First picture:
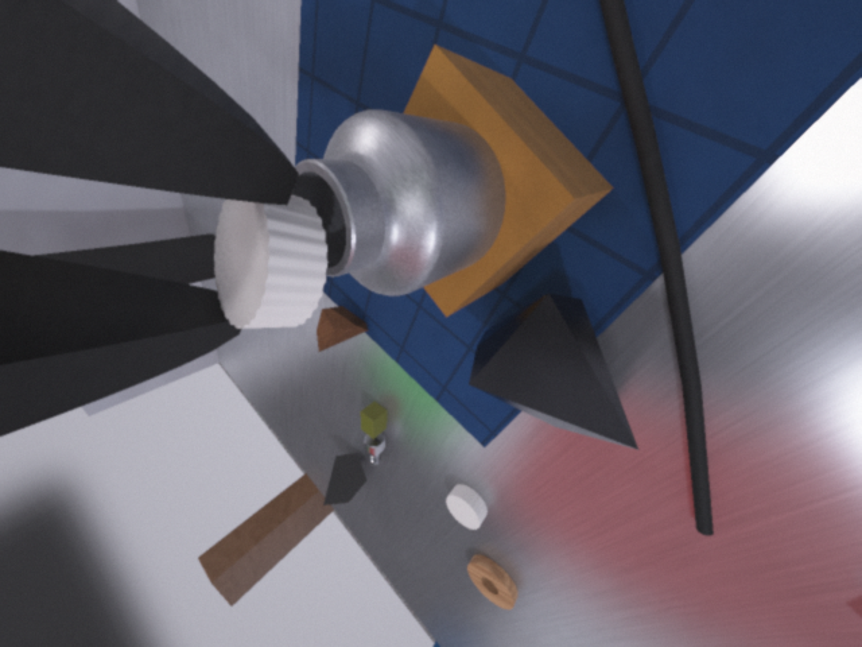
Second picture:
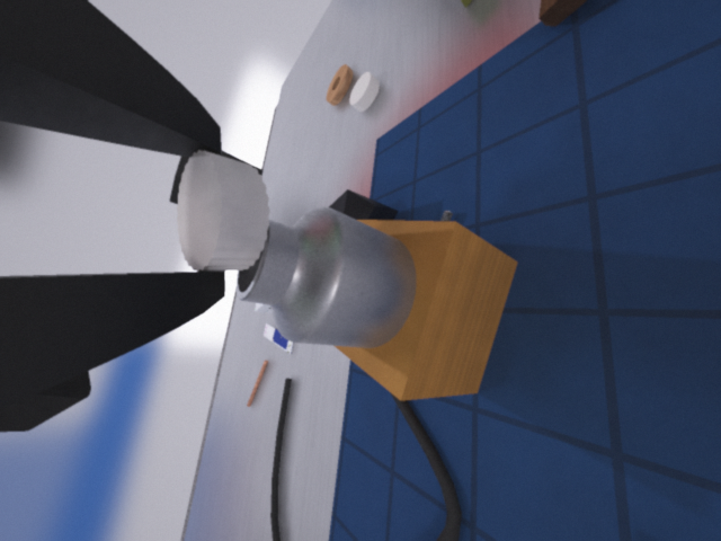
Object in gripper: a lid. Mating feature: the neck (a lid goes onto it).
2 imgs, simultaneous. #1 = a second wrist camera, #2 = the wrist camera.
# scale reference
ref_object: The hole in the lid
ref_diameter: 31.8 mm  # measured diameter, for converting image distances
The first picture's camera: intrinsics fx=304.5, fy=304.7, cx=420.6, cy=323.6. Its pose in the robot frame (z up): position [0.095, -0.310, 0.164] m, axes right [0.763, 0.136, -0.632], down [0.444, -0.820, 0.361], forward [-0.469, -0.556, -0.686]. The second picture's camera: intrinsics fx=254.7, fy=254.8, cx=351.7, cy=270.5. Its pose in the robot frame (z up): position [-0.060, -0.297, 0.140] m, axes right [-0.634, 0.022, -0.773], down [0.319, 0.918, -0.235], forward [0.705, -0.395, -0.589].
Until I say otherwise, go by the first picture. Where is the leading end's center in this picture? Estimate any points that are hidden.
(291,263)
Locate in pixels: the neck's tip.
(316,222)
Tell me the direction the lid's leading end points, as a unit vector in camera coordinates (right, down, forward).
[0.64, -0.03, 0.76]
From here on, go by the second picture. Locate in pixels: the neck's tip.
(250,257)
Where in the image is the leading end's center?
(240,218)
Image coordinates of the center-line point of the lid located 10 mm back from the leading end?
(209,214)
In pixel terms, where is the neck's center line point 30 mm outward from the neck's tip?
(141,229)
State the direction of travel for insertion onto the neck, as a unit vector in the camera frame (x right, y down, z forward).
[0.77, 0.23, 0.59]
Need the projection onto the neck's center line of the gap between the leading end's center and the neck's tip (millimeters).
6.1
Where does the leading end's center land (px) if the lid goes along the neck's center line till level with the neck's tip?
(258,224)
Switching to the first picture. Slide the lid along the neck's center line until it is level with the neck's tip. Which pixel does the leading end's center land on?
(311,258)
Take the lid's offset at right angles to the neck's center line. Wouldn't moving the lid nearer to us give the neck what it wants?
Yes
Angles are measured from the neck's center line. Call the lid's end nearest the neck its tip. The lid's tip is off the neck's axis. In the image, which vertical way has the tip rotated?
Down
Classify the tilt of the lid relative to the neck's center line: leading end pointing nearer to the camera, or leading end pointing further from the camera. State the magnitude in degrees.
1 degree further
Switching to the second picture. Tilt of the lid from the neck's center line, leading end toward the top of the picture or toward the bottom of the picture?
up
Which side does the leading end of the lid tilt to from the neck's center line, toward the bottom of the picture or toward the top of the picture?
up
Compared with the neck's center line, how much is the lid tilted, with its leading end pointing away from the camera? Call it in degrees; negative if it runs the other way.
15
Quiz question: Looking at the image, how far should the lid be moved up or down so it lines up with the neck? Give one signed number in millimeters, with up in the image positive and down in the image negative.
-12.1 mm
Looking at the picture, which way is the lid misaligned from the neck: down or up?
Up
